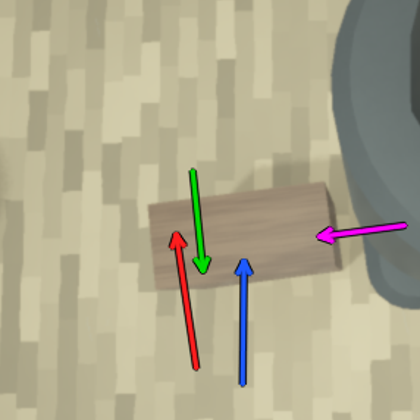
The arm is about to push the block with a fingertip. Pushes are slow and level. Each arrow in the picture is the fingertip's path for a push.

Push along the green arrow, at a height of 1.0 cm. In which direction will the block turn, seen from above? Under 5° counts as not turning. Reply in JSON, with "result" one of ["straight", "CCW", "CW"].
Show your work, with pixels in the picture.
The push goes from (192, 171) to (203, 270).
In the picture, it goes mostly down.
The center of mass is at (258, 242). Projected to the push's height, it's at (267, 245).
The push's line passes left of the center of mass.
Pushing down, left of the center of mass, turns it counterclockwise.
Answer: {"result": "CCW"}
